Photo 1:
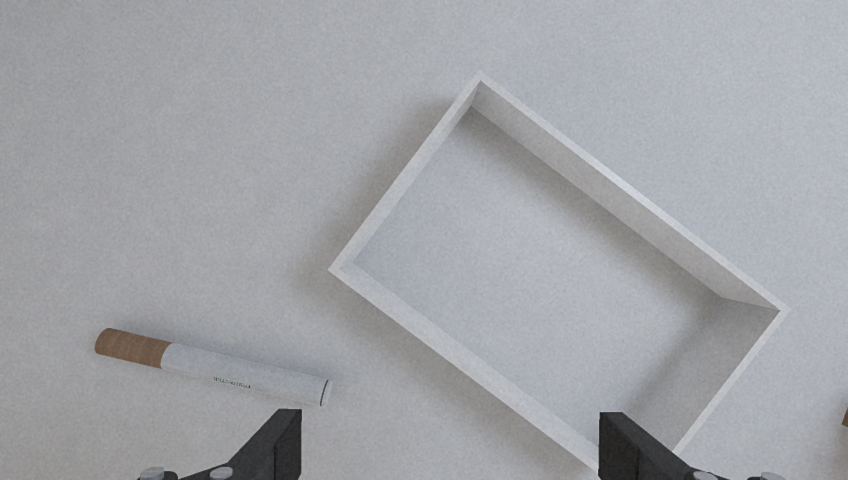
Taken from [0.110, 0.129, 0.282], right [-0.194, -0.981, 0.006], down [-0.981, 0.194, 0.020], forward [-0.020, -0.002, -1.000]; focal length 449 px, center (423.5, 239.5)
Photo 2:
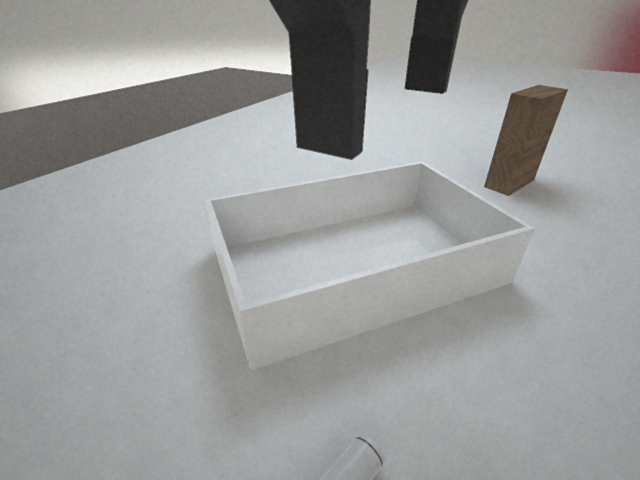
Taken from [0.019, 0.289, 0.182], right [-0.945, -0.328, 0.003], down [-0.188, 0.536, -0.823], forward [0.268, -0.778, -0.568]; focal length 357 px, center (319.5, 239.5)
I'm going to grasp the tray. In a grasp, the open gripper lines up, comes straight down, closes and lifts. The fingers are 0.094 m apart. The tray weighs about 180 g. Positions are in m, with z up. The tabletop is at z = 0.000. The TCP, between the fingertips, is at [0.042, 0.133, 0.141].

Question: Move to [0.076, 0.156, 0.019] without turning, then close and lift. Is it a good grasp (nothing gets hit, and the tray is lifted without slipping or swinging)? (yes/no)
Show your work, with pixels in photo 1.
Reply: Open fingertips: [307, 295] and [468, 297]
Their height above the table: 0.019 m
Way in: clear.
The fingers overlap it by 0.030 m from their tips.
Width at the pads: 0.033 m
Once gripped, the pads press on it head-on.
Weight: about 180 g
Center of mass: [543, 282], 0.095 m horizontally from the middle of where it's gripped
The pads can hold that.
Answer: yes
